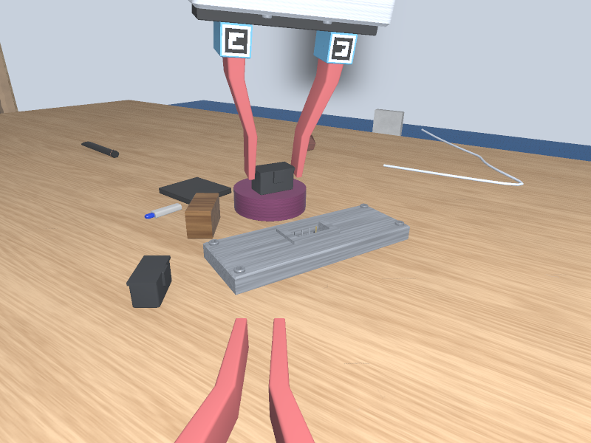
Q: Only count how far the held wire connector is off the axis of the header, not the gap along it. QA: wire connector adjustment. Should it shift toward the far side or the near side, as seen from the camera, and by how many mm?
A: Near side, 20 mm
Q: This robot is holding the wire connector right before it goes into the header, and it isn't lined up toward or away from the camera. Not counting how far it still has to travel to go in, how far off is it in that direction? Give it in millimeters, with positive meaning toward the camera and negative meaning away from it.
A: -20 mm
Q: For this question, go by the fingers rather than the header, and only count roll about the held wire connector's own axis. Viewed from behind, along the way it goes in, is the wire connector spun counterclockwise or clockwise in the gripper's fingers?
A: counterclockwise
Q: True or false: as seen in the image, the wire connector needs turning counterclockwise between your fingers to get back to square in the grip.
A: False
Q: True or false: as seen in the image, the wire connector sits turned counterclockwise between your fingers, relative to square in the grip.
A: True
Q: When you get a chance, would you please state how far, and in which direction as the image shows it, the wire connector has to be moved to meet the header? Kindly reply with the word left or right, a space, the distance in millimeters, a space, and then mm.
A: right 26 mm
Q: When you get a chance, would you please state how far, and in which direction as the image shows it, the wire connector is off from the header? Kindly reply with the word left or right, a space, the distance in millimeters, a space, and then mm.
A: left 26 mm
